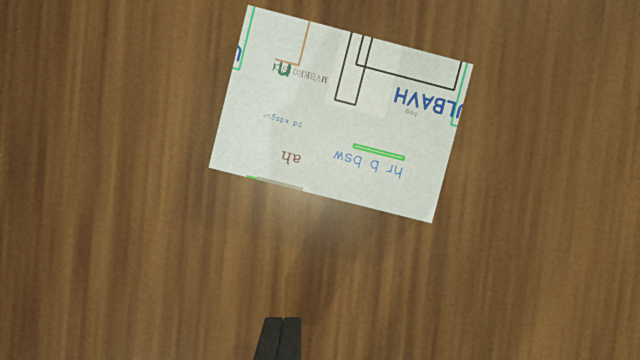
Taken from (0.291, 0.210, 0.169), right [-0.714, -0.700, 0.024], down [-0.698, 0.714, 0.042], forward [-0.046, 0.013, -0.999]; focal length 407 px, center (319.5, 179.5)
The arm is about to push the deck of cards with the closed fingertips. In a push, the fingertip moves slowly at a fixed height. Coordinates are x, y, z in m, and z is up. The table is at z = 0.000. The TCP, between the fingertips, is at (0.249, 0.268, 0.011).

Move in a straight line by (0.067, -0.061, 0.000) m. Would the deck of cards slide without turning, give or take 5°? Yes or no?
No

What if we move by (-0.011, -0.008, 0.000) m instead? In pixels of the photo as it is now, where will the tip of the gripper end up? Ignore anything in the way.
(318, 346)
